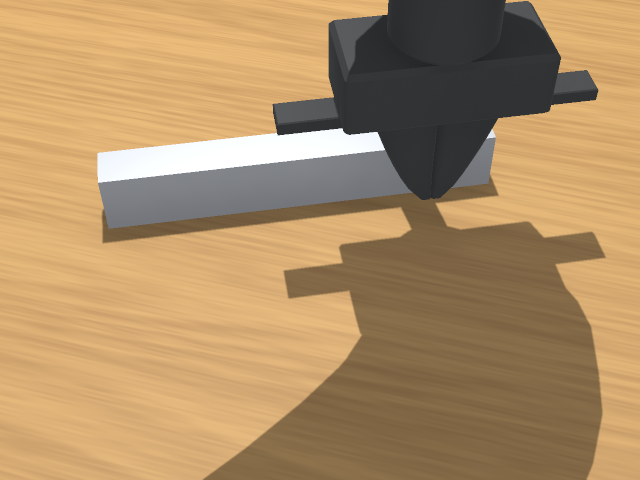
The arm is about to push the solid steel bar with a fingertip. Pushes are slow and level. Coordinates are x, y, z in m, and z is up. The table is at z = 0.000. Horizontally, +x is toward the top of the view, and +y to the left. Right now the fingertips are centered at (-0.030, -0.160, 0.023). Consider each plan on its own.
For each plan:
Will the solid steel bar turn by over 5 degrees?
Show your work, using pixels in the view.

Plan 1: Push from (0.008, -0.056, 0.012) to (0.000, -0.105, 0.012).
Center of mass: (298, 168)
Path: (198, 150) to (303, 161)
Looking along the push, its line passes 0.008 m left of the center of mass.
The fingertip meets that side 72° from head-on, so it slides along it, and the force ends up near the center of mass.
Answer: No.

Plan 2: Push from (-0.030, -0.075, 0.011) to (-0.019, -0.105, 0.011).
Center of mass: (298, 168)
Path: (234, 209) to (303, 190)
Looking along the push, its line passes 0.011 m right of the center of mass.
The fingertip meets that side 78° from head-on, so it slides along it, and the force ends up near the center of mass.
Answer: No.

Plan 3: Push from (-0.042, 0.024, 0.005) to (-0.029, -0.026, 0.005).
Center of mass: (298, 168)
Path: (9, 238) to (127, 216)
The line of the push goes through the center of mass.
That leaves almost no lever to turn it.
Answer: No.

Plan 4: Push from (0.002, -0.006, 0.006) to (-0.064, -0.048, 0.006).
Center of mass: (298, 168)
Path: (92, 167) to (165, 274)
Looking along the push, its line passes 0.077 m right of the center of mass.
Pushing on the right turns it counterclockwise.
Answer: Yes.

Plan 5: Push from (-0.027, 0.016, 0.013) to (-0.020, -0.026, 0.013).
Center of mass: (298, 168)
Path: (28, 201) to (126, 189)
The line of the push goes through the center of mass.
That leaves almost no lever to turn it.
Answer: No.
